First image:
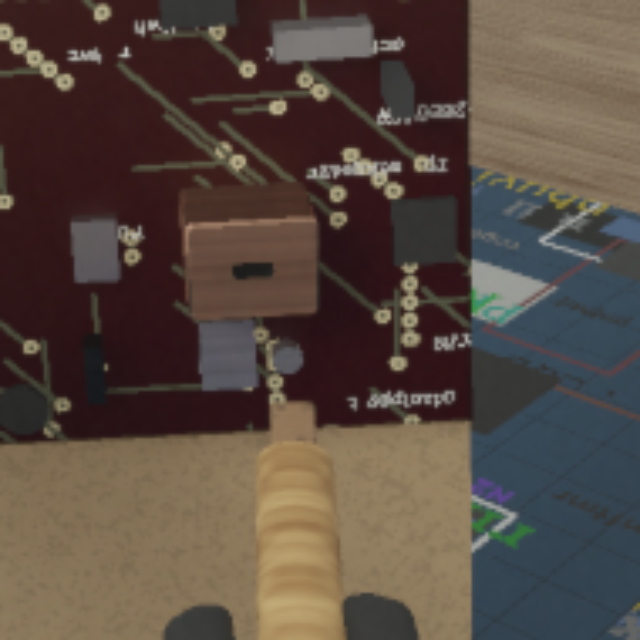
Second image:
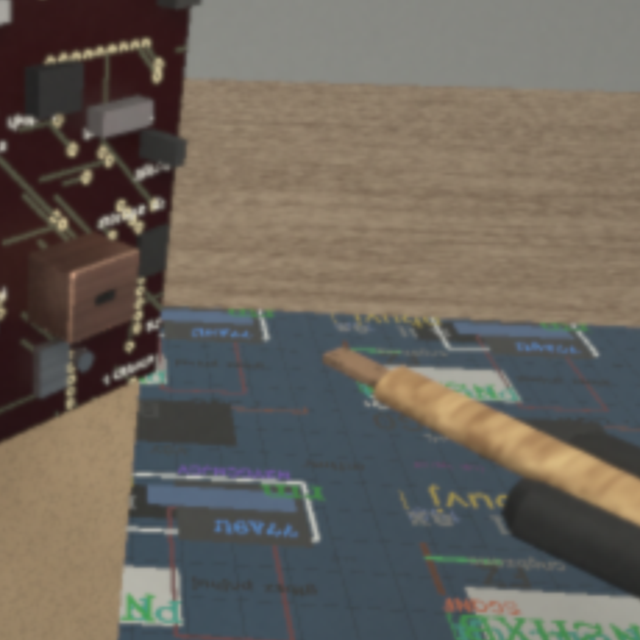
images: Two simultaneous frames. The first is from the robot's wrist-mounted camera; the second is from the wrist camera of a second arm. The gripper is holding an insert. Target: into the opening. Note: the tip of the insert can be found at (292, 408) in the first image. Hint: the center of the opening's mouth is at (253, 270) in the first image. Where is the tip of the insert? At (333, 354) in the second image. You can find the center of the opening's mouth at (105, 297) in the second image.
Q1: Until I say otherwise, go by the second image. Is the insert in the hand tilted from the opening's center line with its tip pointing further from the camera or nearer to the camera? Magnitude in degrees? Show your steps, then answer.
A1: If it were straight, the insert would be seen about 64° from end-on
It's seen about 59° from end-on
Its rear end leans 64 - 59 = 5° nearer to the camera, so its tip points further from the camera
=> further, 5°
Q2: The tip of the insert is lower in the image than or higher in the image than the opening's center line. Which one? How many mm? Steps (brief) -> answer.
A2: Tip at (333, 354), opening at (105, 297)
Gap along the axis ≈ 41.9 mm
Pushed straight in, it lands at (106, 256)
Its miss has a component of 37.1 px toward the top of the picture
Scale that way ≈ 6.45 px/mm
Offset = 37.1 / 6.45 = 5.8 mm
=> higher, 5.8 mm
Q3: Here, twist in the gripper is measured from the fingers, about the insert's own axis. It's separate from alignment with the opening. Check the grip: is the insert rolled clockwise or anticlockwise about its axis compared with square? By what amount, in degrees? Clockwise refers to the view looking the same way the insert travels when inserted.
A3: clockwise, 3°
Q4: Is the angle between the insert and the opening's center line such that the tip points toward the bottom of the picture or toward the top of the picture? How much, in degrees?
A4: up, 3°
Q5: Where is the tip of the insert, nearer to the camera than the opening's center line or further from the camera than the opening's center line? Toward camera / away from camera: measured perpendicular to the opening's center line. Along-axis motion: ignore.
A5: nearer
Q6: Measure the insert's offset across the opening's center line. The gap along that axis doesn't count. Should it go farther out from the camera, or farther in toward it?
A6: Farther out from the camera, 3.9 mm.
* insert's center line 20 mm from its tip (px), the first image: (297, 534)
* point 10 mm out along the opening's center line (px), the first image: (262, 311)
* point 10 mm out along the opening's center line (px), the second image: (151, 318)
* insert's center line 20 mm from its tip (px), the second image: (467, 422)
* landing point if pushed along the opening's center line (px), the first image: (247, 216)
